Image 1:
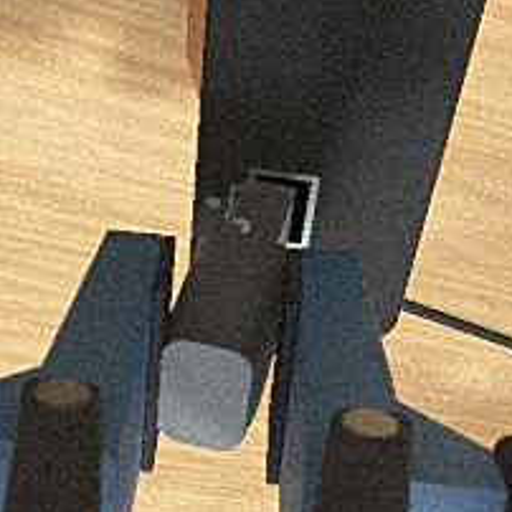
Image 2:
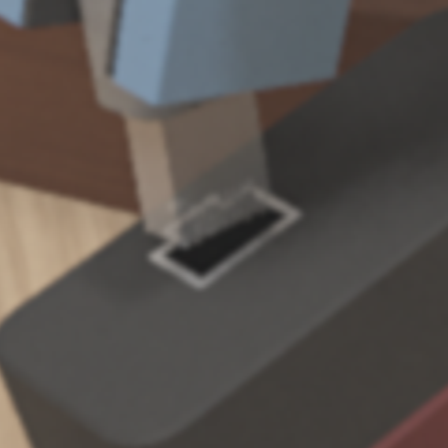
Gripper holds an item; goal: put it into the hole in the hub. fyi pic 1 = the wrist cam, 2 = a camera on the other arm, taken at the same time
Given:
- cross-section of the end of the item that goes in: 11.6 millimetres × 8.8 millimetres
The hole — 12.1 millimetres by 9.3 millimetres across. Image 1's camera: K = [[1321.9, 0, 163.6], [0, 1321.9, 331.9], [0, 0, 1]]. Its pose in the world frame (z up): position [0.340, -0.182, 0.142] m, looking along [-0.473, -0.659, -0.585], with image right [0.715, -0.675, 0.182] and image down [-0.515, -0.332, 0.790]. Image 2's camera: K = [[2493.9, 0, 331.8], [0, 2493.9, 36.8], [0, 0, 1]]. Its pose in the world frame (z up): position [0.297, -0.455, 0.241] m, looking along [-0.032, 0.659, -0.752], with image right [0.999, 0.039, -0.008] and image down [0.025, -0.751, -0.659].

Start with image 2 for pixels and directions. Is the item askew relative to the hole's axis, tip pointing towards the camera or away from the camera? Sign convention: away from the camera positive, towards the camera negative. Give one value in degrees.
-11
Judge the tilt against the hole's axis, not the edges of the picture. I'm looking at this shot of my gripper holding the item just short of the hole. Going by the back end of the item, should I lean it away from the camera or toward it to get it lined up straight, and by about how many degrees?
Toward the camera, 11°
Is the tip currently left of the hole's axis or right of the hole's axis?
left
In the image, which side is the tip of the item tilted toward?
Left
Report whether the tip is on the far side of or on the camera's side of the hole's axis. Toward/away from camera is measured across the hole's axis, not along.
far side
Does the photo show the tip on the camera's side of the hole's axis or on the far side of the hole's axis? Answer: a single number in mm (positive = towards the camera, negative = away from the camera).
-1.3
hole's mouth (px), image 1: (279, 209)
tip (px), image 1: (265, 219)
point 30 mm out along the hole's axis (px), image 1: (251, 399)
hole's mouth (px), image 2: (225, 235)
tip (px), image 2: (209, 219)
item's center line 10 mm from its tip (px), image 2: (194, 132)
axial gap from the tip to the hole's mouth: 1.7 mm
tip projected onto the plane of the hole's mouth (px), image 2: (213, 231)
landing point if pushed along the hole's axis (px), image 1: (266, 209)
